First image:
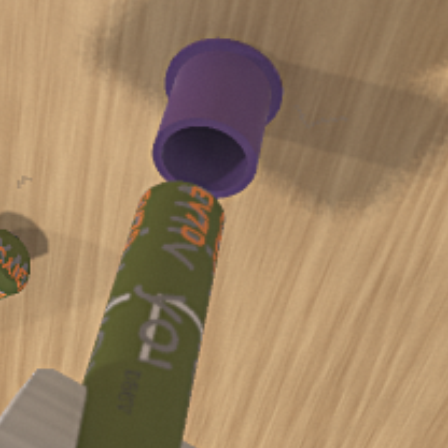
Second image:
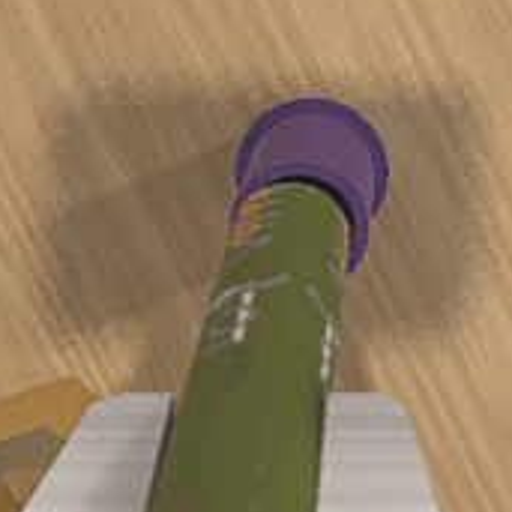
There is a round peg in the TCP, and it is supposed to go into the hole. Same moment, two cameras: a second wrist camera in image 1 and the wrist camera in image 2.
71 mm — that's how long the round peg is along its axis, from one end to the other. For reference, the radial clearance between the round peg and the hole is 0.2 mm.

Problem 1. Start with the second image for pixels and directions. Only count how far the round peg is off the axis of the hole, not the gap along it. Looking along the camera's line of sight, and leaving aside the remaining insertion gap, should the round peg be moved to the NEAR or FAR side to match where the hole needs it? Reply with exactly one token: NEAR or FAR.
FAR
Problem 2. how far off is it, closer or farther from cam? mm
closer, 3.4 mm
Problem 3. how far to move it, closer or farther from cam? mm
farther, 3.4 mm
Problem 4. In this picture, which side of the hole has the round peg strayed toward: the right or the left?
It has strayed toward the left.
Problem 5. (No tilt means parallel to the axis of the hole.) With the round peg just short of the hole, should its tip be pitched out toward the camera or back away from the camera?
Back away from the camera
